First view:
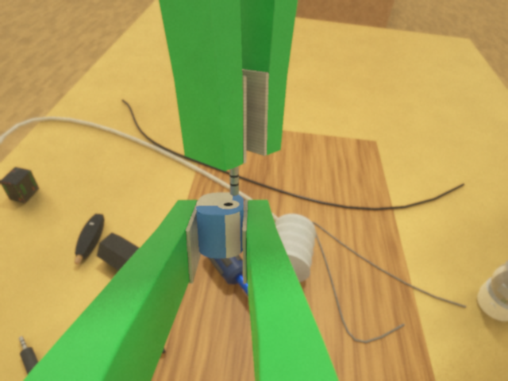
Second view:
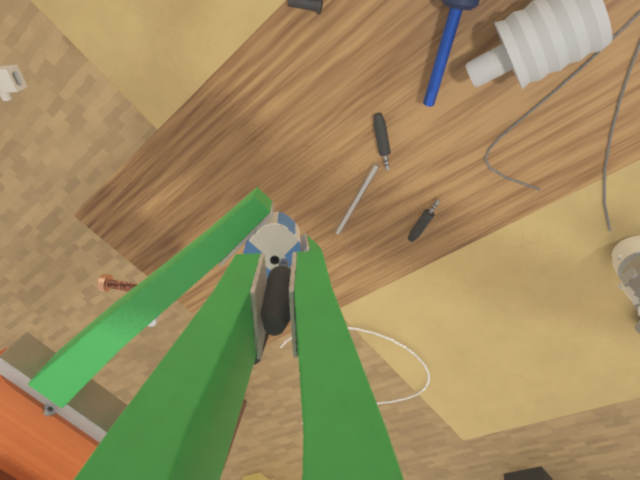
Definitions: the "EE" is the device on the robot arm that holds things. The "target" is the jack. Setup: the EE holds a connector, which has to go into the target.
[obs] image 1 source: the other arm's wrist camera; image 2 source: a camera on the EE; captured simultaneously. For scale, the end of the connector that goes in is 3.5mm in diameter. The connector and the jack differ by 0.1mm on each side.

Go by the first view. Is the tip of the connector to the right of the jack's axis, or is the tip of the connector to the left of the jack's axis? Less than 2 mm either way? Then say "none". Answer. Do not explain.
Right
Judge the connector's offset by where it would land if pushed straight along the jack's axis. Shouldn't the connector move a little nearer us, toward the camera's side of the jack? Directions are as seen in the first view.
Yes
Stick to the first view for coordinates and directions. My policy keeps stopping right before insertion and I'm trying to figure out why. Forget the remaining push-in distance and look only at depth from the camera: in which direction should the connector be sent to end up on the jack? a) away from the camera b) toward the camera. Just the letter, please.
b
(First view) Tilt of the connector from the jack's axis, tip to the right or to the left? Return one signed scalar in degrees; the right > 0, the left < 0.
0
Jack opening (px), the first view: x=228, y=204
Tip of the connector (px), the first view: x=234, y=194
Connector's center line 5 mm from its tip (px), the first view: x=234, y=182
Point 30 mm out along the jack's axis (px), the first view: x=226, y=126
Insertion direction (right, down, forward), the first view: [0.00, 0.93, 0.37]
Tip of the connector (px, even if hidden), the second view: x=283, y=262
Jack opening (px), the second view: x=274, y=260
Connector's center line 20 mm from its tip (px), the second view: x=280, y=285
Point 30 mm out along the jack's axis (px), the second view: x=271, y=292
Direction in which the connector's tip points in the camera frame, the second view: [-0.02, -0.34, 0.94]
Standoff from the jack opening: 3.0 mm
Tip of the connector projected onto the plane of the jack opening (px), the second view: x=283, y=259
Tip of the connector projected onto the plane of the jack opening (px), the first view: x=234, y=201
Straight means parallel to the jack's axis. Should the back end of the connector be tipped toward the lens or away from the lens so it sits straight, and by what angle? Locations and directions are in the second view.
Toward the lens, 3°
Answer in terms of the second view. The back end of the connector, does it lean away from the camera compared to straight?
Yes
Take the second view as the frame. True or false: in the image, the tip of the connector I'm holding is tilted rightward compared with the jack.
True
